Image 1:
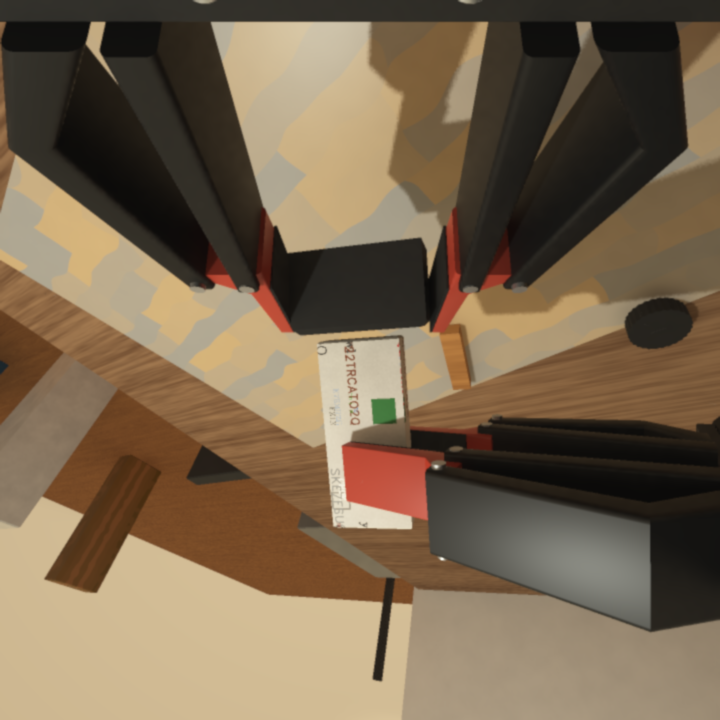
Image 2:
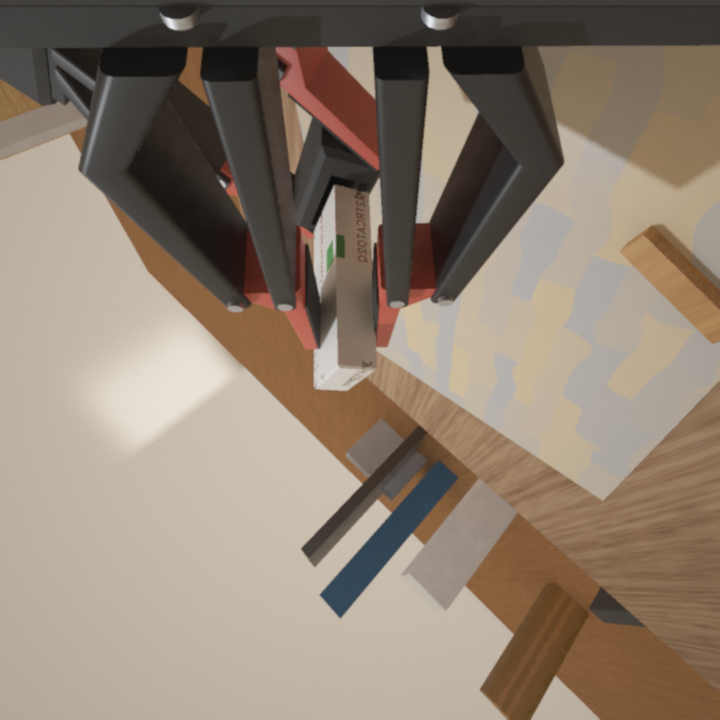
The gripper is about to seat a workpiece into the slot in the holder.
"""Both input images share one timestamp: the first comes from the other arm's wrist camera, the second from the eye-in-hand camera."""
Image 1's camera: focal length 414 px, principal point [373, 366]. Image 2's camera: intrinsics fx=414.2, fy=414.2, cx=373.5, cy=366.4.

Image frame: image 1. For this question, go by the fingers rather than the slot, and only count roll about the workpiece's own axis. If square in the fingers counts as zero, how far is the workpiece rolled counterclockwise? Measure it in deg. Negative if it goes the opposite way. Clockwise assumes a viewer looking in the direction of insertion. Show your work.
Across its tip, its midline runs from [324, 340] to [399, 335]
Square in the fingers, that would run from [330, 340] to [394, 336]
So it's rolled about 21° clockwise
So: -21
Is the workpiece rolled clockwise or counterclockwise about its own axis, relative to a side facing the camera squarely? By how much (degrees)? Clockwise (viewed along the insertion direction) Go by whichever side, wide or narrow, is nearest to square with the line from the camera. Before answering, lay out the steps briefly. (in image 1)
Across its tip, its midline runs from [324, 340] to [399, 335]
Square to the camera, that would run from [322, 341] to [399, 335]
So it's rolled about 13° counterclockwise
So: 13° counterclockwise
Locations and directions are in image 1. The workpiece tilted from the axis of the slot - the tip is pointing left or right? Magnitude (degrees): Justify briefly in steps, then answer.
Tip at [361, 338]
50 mm back along its center line: [370, 453]
If it were straight, that would be at [370, 453]
The difference has a component of 0.1 px right
At about 2.31 px/mm, that's 0.1 / 2.31 = 0.0 mm
Its tail end leans asin(0.0 / 50) = 0° that way
So: 0°
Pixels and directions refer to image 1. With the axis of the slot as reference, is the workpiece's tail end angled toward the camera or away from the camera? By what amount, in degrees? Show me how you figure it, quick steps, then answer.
Tip at [361, 338]
50 mm back along its center line: [370, 453]
If it were straight, that would be at [370, 453]
The difference has a component of 0.0 px away from the camera
At about 0.72 px/mm, that's 0.0 / 0.72 = 0.0 mm
Its tail end leans asin(0.0 / 50) = 0° that way
So: 0°
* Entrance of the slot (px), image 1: [359, 330]
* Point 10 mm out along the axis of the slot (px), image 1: [361, 354]
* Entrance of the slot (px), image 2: [337, 205]
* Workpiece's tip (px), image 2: [339, 211]
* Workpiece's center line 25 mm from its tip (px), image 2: [340, 259]
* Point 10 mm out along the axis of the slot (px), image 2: [337, 224]
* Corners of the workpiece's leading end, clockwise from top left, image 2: [335, 184], [366, 192], [343, 234], [316, 229]
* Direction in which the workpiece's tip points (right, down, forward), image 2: [-0.04, -0.96, 0.29]
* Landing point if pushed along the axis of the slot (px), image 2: [339, 206]
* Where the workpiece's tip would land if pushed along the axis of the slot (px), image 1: [360, 330]
